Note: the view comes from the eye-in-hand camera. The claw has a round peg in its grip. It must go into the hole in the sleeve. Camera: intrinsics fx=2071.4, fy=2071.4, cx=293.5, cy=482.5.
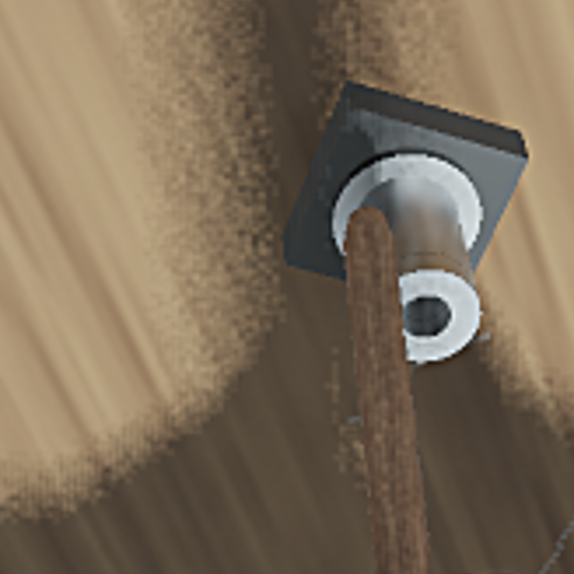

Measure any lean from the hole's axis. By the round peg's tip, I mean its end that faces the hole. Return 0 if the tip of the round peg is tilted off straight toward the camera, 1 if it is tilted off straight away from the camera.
0

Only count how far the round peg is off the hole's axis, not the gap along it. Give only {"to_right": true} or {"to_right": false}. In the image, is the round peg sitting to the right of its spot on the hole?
{"to_right": false}

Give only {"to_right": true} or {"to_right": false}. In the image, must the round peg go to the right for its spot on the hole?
{"to_right": true}

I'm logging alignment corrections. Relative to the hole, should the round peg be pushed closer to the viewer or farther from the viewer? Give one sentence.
It should be pushed farther from the viewer.

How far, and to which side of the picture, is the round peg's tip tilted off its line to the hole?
3° to the right

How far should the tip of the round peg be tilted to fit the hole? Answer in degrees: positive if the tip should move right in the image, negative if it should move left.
-3°

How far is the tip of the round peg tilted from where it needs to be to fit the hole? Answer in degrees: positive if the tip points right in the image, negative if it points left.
+3°
